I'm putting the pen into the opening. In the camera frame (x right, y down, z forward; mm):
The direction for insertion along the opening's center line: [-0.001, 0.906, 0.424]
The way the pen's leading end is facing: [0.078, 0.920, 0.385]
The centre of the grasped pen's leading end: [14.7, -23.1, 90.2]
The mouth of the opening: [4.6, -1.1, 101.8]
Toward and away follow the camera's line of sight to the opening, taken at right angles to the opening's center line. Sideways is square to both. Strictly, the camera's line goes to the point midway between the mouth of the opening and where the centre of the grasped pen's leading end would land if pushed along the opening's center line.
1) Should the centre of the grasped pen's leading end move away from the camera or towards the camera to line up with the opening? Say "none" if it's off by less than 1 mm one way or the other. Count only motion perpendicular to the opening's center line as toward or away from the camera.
none
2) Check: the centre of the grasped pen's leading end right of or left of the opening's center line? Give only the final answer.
right
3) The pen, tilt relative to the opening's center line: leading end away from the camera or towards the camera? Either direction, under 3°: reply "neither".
neither
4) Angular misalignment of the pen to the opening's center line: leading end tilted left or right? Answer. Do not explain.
right
